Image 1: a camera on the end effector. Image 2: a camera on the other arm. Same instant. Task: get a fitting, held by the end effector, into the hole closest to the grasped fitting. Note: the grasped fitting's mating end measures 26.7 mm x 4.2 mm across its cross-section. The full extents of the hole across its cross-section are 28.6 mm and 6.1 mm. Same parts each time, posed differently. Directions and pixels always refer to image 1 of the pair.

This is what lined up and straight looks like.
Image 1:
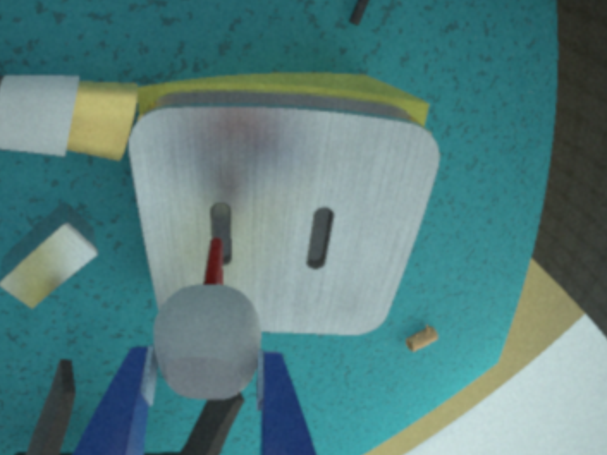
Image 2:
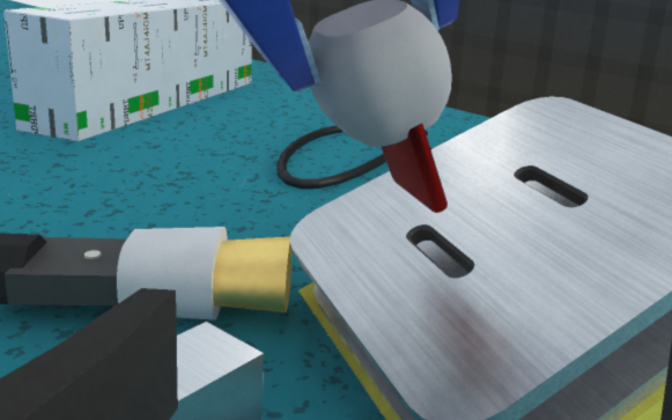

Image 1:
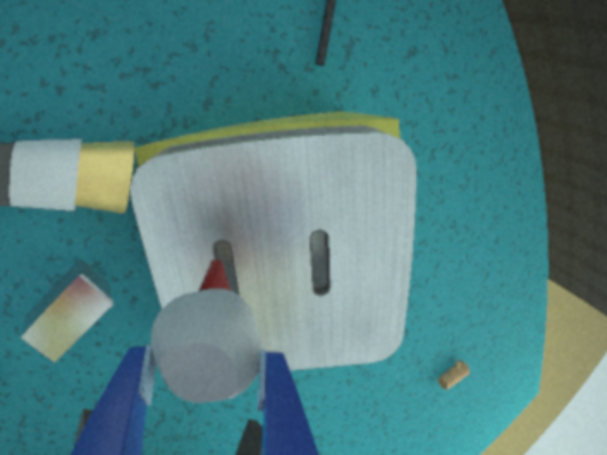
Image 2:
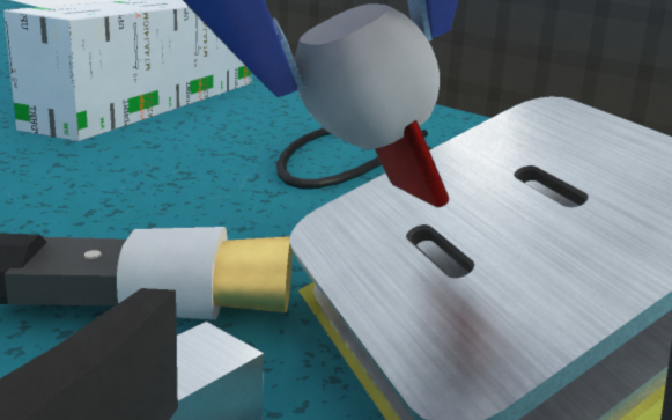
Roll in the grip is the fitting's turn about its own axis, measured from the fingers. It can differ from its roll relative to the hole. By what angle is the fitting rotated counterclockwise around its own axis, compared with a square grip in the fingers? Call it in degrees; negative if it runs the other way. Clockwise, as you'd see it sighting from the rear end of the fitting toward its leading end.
14
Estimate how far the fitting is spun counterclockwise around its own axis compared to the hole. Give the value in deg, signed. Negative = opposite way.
6
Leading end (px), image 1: (224, 290)
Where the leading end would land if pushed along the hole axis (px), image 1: (227, 268)

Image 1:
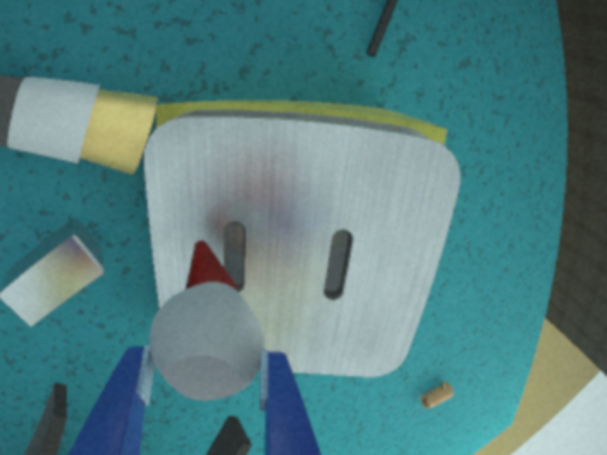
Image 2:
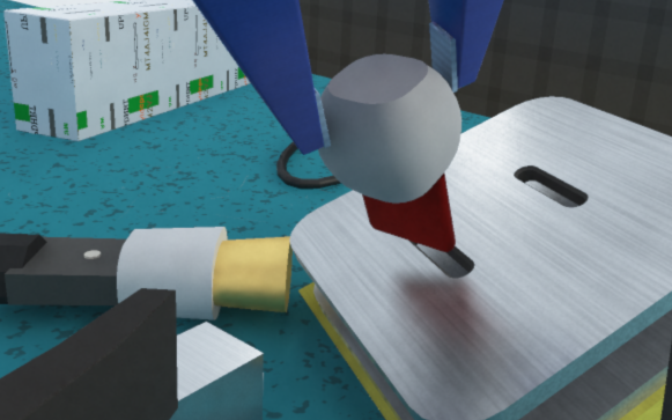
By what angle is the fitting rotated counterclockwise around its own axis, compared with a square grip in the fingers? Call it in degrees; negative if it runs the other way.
27
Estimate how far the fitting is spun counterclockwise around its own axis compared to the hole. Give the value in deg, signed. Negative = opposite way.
27
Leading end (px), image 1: (217, 266)
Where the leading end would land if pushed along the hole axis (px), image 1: (219, 256)
